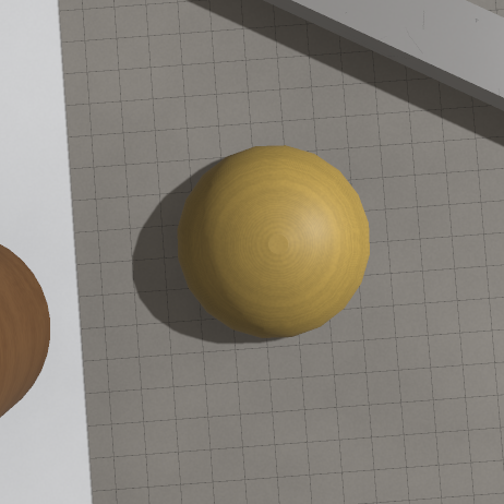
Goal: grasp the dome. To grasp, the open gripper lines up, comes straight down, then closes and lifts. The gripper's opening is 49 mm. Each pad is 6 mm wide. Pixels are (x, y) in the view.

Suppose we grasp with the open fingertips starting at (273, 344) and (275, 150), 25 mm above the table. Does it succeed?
No
